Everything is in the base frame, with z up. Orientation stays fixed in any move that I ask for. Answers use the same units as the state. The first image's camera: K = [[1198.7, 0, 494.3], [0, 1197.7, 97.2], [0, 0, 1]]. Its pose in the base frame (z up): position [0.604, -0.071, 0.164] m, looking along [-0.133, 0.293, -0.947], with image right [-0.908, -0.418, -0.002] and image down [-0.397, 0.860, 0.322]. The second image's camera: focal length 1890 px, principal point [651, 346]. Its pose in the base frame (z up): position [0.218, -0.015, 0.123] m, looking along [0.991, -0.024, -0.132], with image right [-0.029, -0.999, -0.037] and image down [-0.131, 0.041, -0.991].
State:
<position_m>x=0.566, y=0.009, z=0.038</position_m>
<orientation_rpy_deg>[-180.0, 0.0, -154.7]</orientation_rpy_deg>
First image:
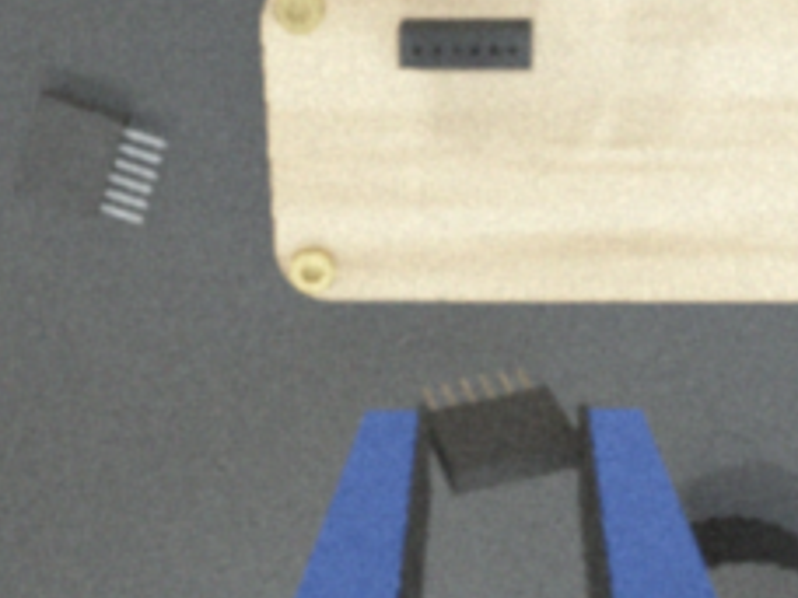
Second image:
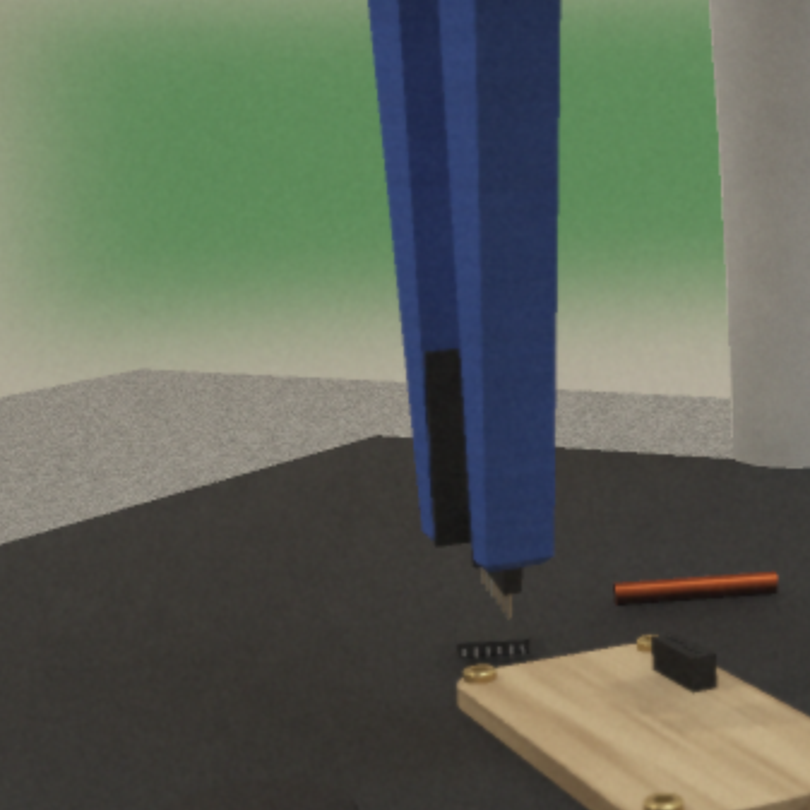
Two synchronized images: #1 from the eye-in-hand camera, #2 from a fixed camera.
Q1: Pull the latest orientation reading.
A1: [-180.0, 0.0, -154.7]
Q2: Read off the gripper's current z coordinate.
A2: 0.038
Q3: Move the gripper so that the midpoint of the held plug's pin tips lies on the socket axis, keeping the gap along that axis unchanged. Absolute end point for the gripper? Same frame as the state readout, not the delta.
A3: x=0.584, y=-0.027, z=0.038
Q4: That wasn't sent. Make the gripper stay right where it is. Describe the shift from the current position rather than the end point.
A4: x=0.000, y=0.000, z=0.000
